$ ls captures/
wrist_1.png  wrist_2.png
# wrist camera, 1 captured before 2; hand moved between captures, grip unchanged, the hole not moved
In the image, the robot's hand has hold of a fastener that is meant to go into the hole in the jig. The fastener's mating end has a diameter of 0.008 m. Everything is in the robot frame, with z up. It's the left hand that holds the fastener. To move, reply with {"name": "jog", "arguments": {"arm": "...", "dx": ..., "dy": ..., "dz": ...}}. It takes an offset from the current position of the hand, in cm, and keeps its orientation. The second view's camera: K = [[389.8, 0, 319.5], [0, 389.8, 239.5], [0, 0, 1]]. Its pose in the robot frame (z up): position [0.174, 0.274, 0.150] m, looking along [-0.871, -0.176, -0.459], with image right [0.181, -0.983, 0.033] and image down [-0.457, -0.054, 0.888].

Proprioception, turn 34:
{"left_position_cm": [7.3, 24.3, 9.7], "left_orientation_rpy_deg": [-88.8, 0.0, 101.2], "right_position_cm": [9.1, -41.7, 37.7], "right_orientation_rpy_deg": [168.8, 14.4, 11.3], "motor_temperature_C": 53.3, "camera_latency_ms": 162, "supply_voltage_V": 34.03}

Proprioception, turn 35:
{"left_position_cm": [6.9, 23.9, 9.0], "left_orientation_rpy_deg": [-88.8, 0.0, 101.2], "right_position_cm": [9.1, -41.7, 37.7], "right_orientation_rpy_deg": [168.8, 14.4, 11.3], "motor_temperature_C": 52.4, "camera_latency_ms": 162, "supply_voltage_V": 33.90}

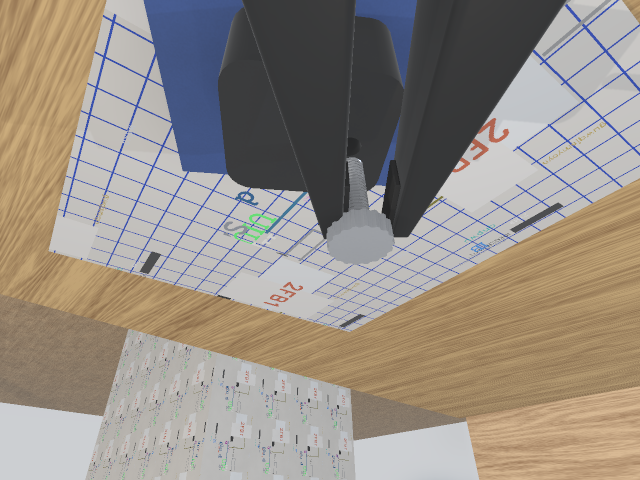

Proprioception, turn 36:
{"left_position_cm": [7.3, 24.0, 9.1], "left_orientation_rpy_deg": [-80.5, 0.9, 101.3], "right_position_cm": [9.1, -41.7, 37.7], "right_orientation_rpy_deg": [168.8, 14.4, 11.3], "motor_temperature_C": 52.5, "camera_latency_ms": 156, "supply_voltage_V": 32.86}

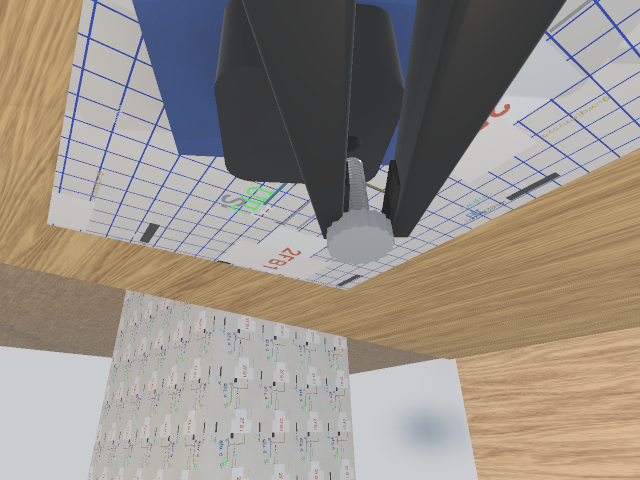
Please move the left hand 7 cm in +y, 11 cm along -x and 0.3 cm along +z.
{"name": "jog", "arguments": {"arm": "left", "dx": -11.0, "dy": 7.0, "dz": 0.3}}
